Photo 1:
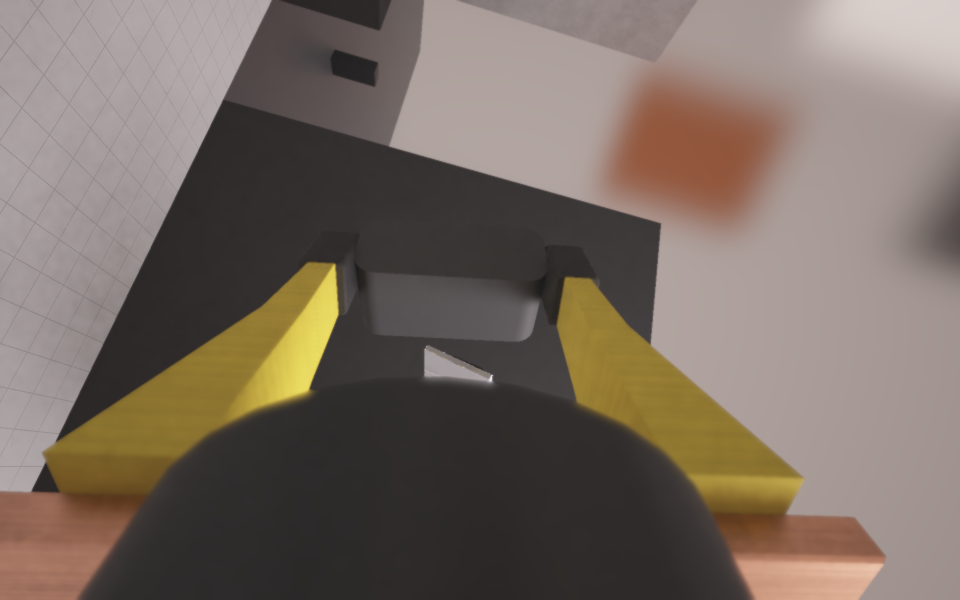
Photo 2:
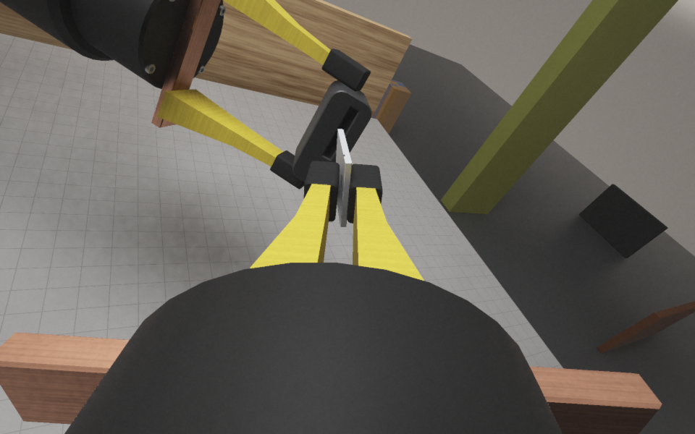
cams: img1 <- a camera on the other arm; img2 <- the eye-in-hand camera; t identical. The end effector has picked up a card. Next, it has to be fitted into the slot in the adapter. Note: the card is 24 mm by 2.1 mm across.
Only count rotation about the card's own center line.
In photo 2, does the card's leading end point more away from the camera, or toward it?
away
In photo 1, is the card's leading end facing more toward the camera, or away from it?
toward
